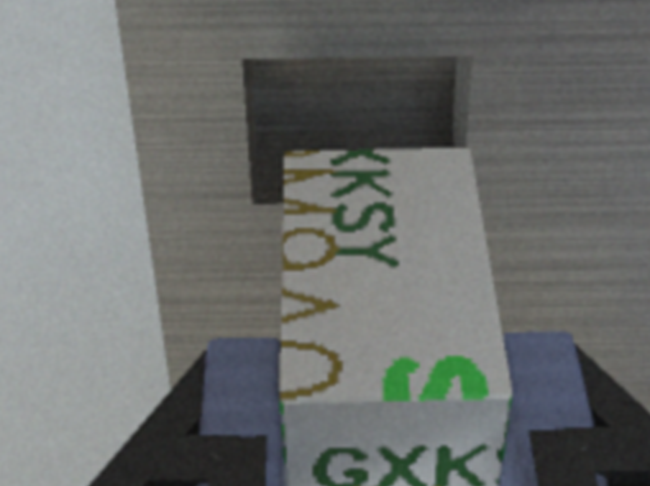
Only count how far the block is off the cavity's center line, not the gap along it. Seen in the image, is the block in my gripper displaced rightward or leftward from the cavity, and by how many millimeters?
Rightward, 1 mm
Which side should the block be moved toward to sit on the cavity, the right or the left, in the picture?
left
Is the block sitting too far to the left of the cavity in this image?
No
